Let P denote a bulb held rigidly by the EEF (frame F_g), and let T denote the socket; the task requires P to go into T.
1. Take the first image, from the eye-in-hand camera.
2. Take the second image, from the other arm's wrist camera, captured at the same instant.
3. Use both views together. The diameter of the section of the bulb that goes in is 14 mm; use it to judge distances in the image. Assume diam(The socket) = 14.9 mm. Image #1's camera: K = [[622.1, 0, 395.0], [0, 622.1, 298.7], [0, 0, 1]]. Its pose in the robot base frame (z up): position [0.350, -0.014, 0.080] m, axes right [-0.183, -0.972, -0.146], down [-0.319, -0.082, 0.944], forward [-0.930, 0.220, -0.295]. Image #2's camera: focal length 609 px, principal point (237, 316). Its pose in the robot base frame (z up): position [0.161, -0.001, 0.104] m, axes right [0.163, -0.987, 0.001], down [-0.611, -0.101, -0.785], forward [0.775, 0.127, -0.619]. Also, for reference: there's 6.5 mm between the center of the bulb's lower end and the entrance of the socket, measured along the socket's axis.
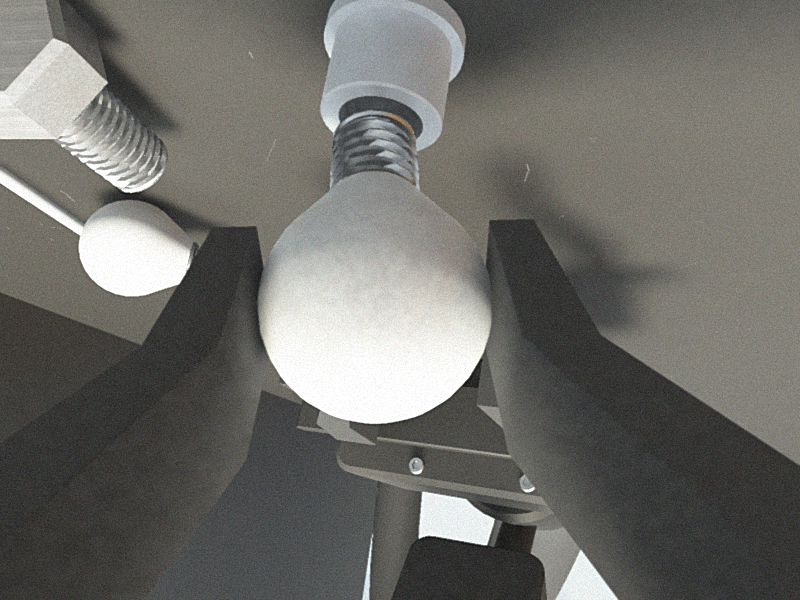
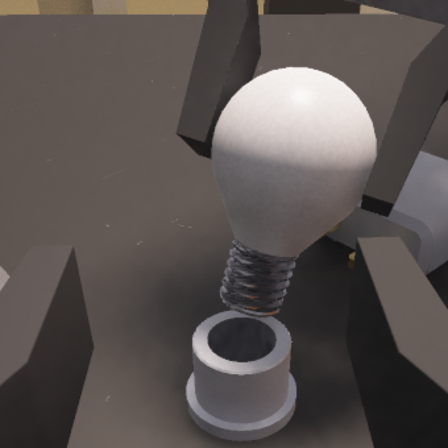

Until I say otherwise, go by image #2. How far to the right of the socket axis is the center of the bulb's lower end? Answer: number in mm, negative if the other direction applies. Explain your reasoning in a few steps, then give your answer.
Leading end at (249, 302), socket at (241, 338)
Gap along the axis ≈ 6.5 mm
Pushed straight in, it lands at (249, 326)
Its miss has a component of 7.0 px to the right
Scale that way ≈ 4.59 px/mm
Offset = 7.0 / 4.59 = 1.5 mm
Answer: 1.5
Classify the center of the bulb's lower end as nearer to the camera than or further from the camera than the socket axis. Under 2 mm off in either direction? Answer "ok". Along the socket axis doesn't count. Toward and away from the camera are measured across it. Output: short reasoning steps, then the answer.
Image #2: leading end at (249, 302), socket at (241, 338)
Image #1: leading end at (374, 140), socket at (380, 122)
Let g be the gap along the axis, d the offset away from image #2's camera, and s the offset to the right in image #2
s ≈ 1.5 mm
In image #2 it looks 7.7 mm out along the axis: 0.76 g + 0.65 d = 7.7
In image #1 it looks 3.0 mm out along the axis: 0.84 g - 0.48 d - 0.24 s = 3.0
Solving: g = 6.5 mm, d = 4.3 mm
Answer: further
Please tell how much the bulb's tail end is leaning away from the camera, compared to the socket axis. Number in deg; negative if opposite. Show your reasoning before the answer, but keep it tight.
If it were straight, the bulb would be seen about 53° from end-on
It's seen about 66° from end-on
Its tail end leans 66 - 53 = 13° further from the camera, so its leading end points nearer to the camera
Answer: 13
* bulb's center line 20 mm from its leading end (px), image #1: (375, 235)
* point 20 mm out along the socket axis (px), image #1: (362, 227)
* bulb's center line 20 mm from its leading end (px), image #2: (275, 214)
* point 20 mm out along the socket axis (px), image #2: (242, 260)
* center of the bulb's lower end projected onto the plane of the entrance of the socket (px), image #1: (380, 107)
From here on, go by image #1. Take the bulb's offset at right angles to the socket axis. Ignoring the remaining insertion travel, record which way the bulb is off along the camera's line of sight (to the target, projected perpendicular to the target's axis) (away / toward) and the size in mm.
Toward, 4.5 mm
